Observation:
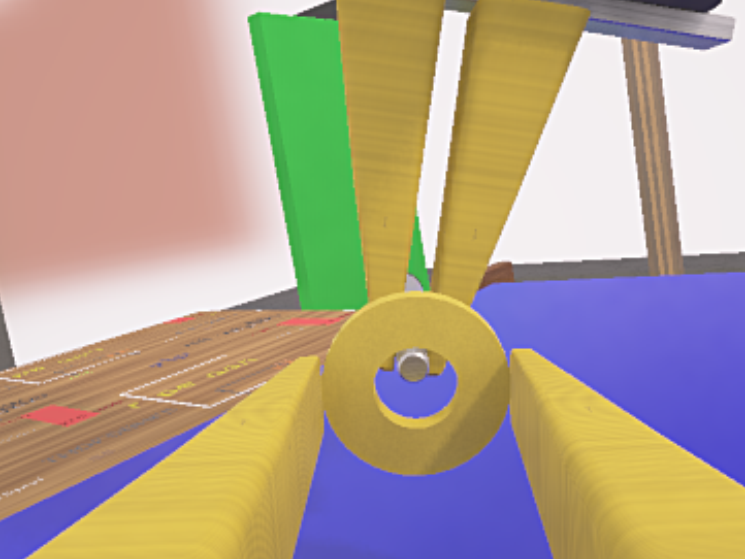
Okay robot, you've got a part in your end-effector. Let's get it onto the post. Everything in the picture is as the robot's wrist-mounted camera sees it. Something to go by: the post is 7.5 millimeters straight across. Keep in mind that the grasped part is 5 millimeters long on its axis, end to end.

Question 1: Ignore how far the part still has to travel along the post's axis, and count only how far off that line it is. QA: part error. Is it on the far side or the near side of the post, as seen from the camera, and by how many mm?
Near side, 2 mm
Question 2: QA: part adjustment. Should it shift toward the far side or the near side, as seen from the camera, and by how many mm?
Far side, 2 mm
